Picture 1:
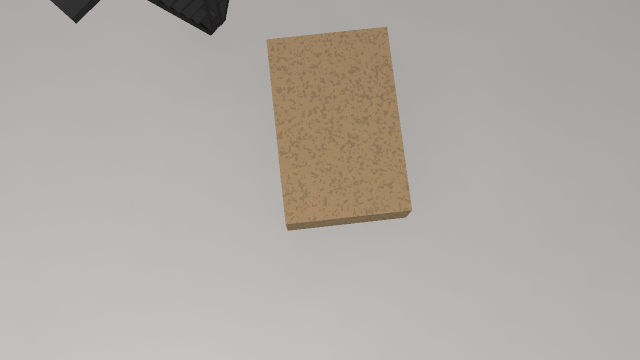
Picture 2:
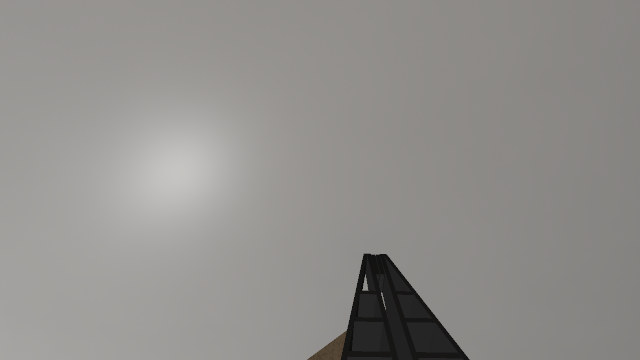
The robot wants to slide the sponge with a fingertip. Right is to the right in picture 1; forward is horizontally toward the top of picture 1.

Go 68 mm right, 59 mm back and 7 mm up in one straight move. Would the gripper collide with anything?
Yes.
